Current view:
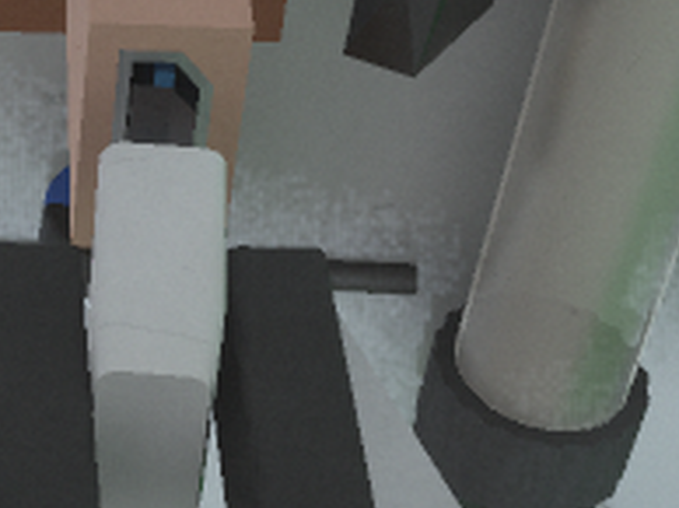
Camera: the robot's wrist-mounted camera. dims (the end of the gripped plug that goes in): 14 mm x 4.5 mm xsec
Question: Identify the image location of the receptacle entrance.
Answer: x=158, y=141
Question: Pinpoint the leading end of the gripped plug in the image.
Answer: x=157, y=161
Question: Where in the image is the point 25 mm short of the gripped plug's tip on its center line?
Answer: x=147, y=425
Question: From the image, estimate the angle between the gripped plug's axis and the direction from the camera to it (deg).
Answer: 41°
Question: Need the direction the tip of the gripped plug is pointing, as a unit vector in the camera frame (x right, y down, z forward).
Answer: [0.10, -0.61, 0.78]
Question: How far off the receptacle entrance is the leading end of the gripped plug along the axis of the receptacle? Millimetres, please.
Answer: 1.2 mm
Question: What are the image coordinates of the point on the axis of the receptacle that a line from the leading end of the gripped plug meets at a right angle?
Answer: x=159, y=152
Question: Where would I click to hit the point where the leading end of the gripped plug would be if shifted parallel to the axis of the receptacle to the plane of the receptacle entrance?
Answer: x=157, y=151
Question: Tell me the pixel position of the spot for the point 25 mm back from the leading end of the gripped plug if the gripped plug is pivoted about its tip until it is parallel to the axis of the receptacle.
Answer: x=175, y=426
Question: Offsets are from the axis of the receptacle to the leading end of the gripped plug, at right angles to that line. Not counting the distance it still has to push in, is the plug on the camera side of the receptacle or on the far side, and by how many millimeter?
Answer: On the far side, 0.9 mm.
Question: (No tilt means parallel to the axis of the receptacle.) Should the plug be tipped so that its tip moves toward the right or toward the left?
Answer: Its tip should move toward the left.
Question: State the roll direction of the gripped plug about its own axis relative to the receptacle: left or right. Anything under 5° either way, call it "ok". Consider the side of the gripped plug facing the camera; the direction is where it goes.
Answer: ok
